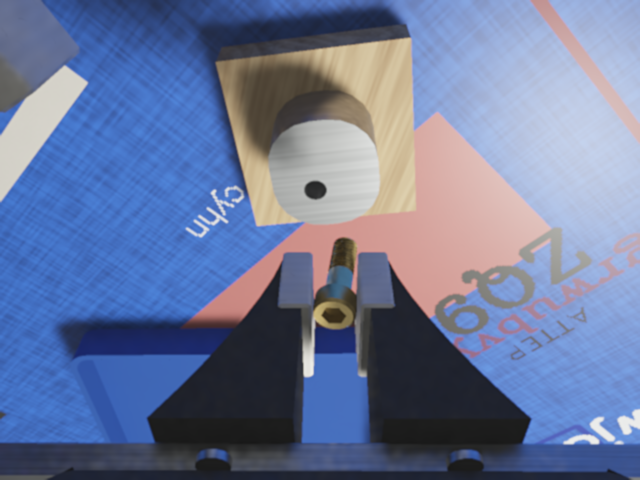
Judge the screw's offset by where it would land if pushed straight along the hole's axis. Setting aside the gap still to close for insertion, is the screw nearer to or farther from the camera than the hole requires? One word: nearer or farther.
farther
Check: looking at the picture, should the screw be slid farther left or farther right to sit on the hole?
Farther left
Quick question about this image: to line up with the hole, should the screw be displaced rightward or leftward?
It should be displaced leftward.
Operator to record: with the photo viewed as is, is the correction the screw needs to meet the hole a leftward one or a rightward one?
Leftward
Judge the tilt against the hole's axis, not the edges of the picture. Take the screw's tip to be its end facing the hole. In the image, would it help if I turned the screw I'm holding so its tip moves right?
No
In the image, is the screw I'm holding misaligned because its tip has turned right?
Yes
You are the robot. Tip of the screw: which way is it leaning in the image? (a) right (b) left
a
